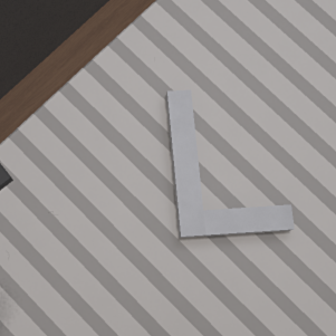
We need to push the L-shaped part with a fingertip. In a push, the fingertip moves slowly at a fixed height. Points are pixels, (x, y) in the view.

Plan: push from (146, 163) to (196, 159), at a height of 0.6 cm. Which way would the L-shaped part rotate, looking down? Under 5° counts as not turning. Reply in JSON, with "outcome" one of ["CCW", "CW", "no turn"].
{"outcome": "CW"}
